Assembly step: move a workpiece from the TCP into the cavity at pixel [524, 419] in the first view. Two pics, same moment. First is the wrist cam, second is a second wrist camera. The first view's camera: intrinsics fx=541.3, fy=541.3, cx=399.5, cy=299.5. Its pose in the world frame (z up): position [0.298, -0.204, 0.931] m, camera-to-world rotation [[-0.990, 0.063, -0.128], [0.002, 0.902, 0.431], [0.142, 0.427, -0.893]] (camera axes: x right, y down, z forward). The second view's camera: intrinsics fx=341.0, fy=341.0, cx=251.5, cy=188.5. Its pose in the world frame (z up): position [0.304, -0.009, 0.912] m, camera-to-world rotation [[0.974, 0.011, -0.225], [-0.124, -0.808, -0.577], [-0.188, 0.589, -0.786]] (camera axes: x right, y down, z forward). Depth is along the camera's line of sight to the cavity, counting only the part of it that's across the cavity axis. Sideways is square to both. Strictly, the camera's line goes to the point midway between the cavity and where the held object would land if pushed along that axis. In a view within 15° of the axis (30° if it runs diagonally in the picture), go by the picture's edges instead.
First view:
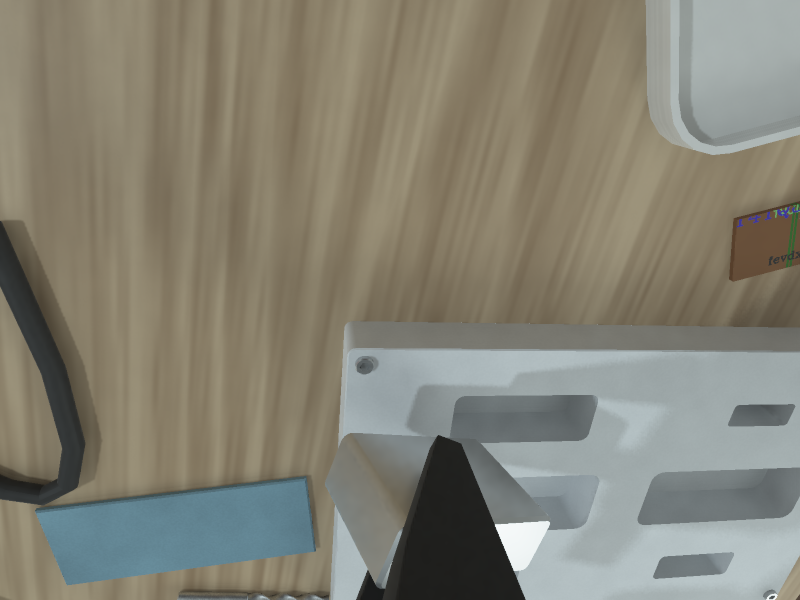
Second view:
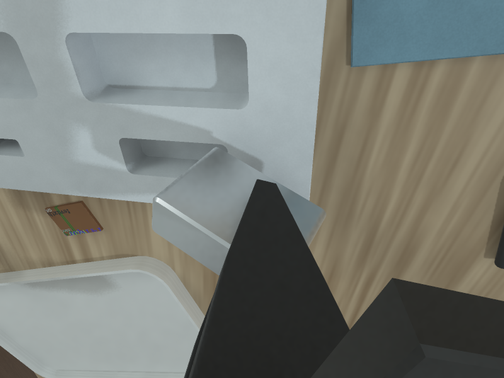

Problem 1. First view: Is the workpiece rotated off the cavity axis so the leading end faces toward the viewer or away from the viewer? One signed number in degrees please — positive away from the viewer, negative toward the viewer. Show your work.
If it were straight, the workpiece would be seen about 43° from end-on
It's seen about 49° from end-on
Its tail end leans 49 - 43 = 6° away from the viewer, so its leading end points toward the viewer
Answer: -6
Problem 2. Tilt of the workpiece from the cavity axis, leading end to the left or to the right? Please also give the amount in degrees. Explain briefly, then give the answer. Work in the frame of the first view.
Leading end at (405, 460)
10 mm back along its center line: (421, 482)
If it were straight, that would be at (411, 484)
The difference has a component of 10.2 px to the right
At about 3.45 px/mm, that's 10.2 / 3.45 = 3.0 mm
Its tail end leans asin(3.0 / 10) = 17° that way, so its leading end points to the left
Answer: 17 deg left
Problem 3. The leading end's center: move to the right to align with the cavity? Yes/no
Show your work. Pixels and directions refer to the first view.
Leading end at (405, 460), cavity at (524, 419)
Gap along the axis ≈ 18.5 mm
Pushed straight in, it lands at (397, 422)
Its miss has a component of 119.1 px to the left
Scale that way ≈ 2.92 px/mm
Offset = 119.1 / 2.92 = 40.8 mm
Answer: yes
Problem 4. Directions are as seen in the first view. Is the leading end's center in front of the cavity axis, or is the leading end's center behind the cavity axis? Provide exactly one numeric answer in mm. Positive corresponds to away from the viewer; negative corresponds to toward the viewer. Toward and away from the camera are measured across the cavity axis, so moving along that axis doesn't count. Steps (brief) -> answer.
The first view: leading end at (405, 460), cavity at (524, 419)
The second view: leading end at (263, 192), cavity at (174, 160)
Let g be the gap along the axis, d the offset away from the first view's camera, and s the offset to the right in the first view
s ≈ -40.7 mm
In the first view it looks -5.4 mm out along the axis: 0.68 g + 0.72 d + 0.11 s = -5.4
In the second view it looks -9.4 mm out along the axis: 0.64 g - 0.35 d + 0.68 s = -9.4
Solving: g = 18.4 mm, d = -18.6 mm
Answer: -18.6
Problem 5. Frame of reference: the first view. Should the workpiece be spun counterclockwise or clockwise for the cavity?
Counterclockwise
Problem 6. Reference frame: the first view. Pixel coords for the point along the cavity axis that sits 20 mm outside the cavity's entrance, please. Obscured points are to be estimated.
(546, 458)
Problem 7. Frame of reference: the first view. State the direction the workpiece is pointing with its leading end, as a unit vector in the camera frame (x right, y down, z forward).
[-0.45, -0.39, 0.80]
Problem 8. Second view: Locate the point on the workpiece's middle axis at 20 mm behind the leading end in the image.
(237, 223)
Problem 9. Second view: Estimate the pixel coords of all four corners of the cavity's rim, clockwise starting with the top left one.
(117, 137), (227, 144), (230, 182), (128, 173)
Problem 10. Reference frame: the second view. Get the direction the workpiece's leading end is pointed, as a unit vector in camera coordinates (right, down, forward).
[0.49, -0.55, 0.68]
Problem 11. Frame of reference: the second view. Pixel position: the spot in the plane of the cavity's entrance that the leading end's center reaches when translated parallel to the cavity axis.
(270, 167)
